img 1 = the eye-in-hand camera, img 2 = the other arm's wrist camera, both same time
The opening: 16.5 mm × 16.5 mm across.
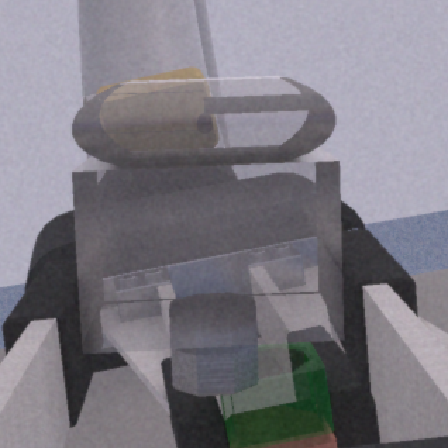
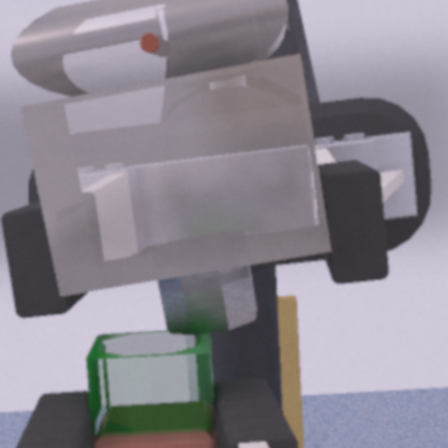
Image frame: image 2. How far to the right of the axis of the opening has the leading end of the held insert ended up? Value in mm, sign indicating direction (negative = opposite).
+11.3

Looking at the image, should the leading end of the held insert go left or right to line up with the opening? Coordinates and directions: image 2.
left

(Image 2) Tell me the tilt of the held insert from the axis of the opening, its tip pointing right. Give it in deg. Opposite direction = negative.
+7

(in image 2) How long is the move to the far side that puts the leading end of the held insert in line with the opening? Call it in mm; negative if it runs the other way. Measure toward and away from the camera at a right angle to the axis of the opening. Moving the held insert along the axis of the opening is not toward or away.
-8.4

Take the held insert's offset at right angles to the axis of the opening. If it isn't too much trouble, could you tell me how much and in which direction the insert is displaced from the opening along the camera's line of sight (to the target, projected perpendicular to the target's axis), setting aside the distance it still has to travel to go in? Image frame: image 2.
8.4 mm away from the camera
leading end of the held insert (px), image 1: (215, 381)
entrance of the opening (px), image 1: (266, 360)
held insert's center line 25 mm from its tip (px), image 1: (210, 253)
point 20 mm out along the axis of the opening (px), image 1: (251, 266)
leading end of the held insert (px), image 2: (213, 323)
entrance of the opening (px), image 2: (150, 343)
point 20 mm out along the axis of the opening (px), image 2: (142, 228)
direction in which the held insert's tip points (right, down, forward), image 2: [0.18, 0.96, 0.20]
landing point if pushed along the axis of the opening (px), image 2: (213, 329)
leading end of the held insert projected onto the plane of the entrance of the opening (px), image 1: (216, 386)

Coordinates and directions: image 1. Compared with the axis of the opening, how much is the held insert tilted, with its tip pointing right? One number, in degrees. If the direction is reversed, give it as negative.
-7
